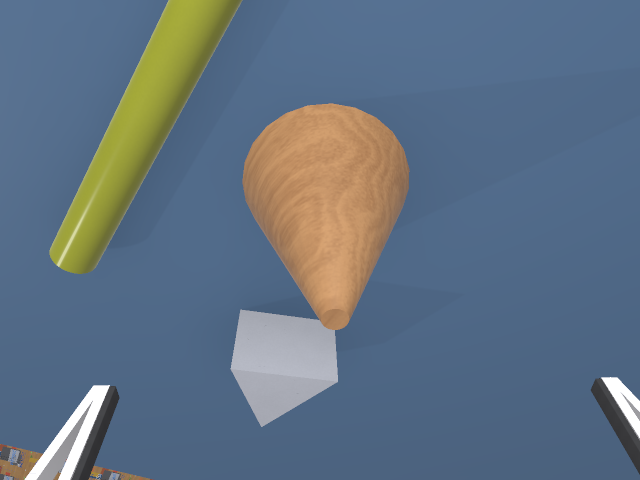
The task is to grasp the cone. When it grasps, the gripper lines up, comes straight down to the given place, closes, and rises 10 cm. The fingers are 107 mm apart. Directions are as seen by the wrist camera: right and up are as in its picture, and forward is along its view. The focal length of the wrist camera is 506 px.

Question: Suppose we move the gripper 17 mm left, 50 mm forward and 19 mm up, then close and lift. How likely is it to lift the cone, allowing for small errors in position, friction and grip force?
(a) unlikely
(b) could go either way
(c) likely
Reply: b

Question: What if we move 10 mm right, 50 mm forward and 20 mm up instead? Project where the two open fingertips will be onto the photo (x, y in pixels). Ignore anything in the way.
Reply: (210, 283) and (540, 279)

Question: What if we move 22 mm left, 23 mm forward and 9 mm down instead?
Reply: (71, 399) and (465, 392)

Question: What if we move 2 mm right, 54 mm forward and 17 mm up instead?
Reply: (188, 290) and (509, 286)

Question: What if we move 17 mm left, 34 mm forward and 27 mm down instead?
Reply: (107, 448) and (472, 441)
